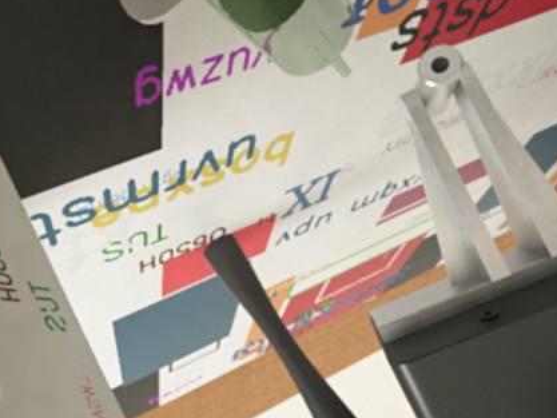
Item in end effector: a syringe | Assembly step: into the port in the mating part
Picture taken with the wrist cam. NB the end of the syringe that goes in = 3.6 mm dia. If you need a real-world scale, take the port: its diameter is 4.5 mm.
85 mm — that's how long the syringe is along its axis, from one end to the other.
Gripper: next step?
Tilt the syringe's back end 17° right and 2° toward the camera, pivoting on its tip. Shift the syringe 2.38 cm right and 0.23 cm away from the camera. Then guide it straight in.
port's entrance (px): [440, 64]
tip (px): [346, 72]
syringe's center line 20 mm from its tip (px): [318, 40]
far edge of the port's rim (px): [440, 56]
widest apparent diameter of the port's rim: 19 px
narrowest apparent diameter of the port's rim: 16 px
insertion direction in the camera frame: [0.34, 0.02, 0.94]
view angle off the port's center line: 23°
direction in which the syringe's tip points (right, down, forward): [0.60, 0.08, 0.79]
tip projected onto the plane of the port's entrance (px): [347, 78]
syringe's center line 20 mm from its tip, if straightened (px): [342, 39]
